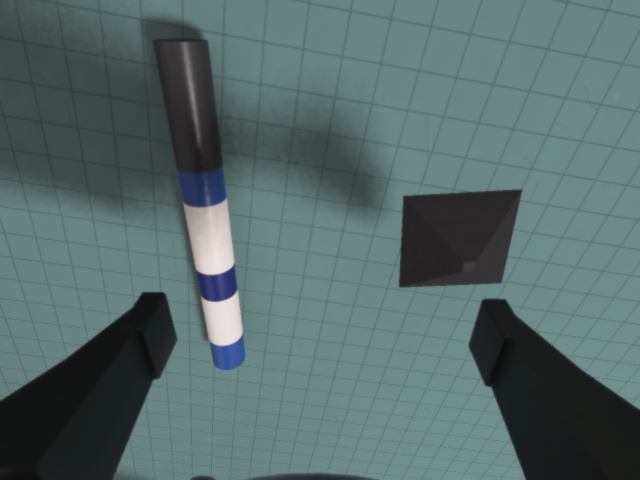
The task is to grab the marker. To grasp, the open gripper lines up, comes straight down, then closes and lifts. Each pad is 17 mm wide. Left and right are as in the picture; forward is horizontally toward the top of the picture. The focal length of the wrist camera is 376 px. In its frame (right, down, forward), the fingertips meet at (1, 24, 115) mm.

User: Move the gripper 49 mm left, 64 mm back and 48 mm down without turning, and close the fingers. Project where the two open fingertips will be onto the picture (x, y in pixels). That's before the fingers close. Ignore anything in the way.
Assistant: (135, 345) and (316, 349)

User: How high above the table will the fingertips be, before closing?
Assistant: 4 mm

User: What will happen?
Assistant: It's held firmly, and lifts cleanly.

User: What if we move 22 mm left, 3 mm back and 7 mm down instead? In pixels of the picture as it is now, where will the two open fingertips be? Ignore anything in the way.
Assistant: (116, 309) and (397, 314)

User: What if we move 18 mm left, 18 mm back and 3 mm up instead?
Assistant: (125, 364) and (409, 370)

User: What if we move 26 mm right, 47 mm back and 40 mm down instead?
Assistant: (280, 333) and (480, 337)

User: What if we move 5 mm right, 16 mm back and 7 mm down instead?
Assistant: (204, 338) and (472, 344)

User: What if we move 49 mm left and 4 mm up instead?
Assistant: (6, 323) and (312, 329)

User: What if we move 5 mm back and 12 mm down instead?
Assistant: (188, 304) and (459, 309)
